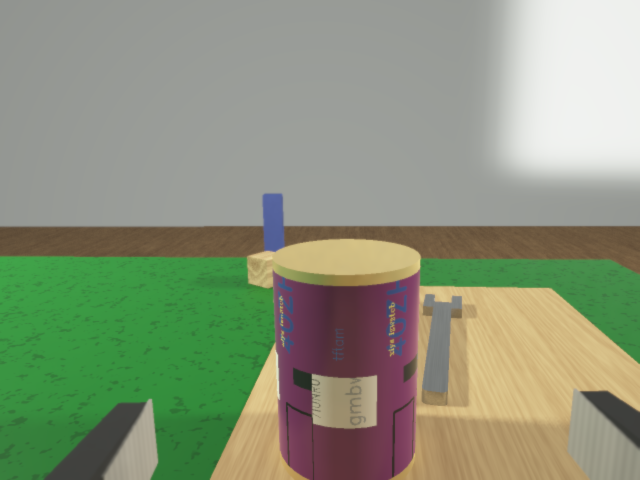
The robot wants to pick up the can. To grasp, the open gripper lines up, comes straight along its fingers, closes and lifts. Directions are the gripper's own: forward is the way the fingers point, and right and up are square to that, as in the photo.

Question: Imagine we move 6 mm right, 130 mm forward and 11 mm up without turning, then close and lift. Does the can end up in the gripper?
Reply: No.

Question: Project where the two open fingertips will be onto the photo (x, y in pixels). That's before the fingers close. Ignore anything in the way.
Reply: (252, 244) and (440, 240)

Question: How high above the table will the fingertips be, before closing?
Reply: 119 mm

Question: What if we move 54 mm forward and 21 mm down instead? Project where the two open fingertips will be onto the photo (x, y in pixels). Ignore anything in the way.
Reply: (212, 392) and (479, 385)
